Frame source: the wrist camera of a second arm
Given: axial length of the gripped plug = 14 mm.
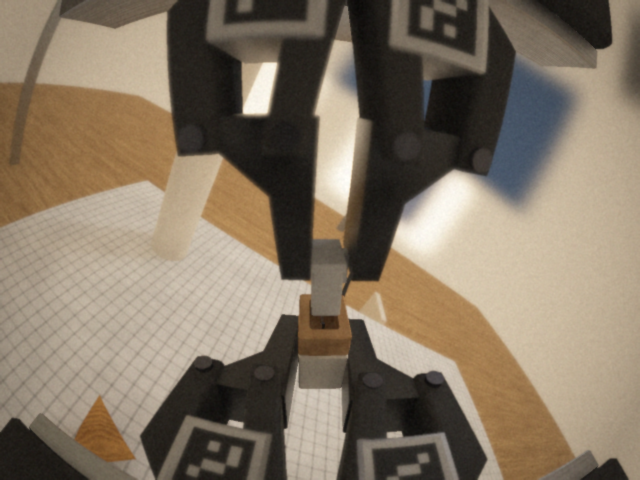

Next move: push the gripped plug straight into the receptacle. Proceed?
Yes. It's lined up and straight, so guide it straight in.
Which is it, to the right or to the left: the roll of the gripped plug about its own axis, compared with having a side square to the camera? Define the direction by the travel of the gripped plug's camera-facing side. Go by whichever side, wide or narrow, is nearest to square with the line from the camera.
Right
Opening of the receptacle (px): (323, 313)
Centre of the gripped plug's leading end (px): (324, 301)
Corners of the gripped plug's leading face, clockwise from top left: (310, 289), (335, 288), (340, 316), (311, 316)
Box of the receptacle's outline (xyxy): [309, 299, 339, 329]
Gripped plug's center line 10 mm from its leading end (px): (326, 267)
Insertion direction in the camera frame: [-0.07, 0.90, 0.43]
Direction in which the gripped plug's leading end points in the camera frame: [-0.04, 0.91, 0.41]
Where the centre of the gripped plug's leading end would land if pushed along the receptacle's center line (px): (323, 313)
